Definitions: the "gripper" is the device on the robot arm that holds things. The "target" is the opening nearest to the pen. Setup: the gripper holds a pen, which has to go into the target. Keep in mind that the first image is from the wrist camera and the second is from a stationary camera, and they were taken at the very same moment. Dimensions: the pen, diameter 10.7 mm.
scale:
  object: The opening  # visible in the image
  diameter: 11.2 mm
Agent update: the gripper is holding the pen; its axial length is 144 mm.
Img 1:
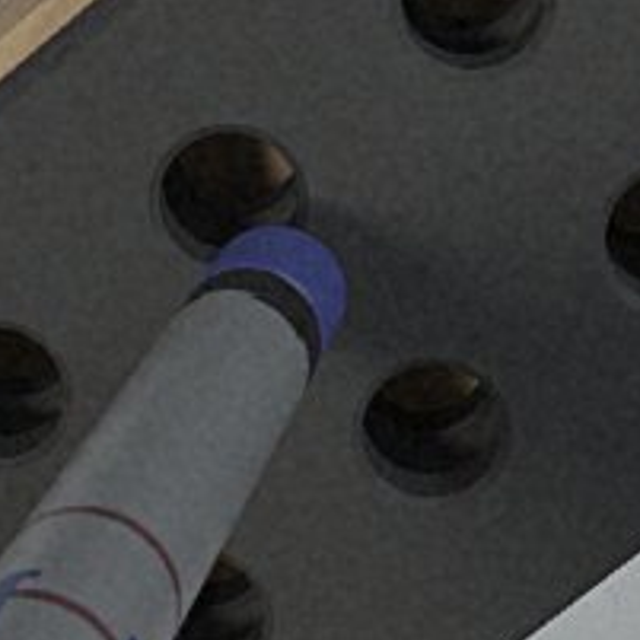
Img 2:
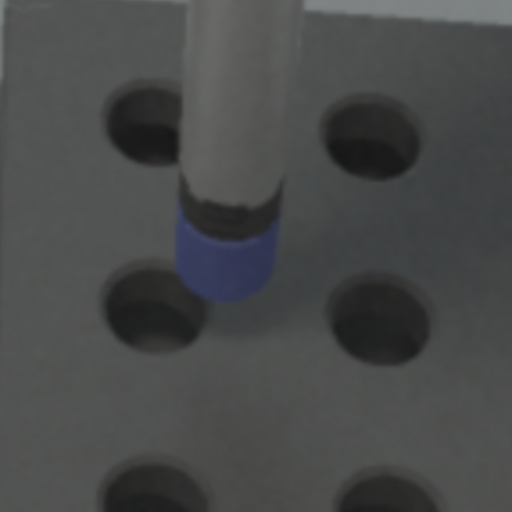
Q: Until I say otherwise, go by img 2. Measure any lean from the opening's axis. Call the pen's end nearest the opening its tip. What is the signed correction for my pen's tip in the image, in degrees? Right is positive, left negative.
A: -4°
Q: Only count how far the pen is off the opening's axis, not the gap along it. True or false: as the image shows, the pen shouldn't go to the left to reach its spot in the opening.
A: False
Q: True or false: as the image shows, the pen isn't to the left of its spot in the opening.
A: True
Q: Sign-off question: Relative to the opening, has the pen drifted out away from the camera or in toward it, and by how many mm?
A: Out away from the camera, 1 mm
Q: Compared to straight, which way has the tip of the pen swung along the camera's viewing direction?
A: Away from the camera
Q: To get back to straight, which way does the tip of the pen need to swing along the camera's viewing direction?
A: Toward the camera
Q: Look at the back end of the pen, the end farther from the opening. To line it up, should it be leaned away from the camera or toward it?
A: Away
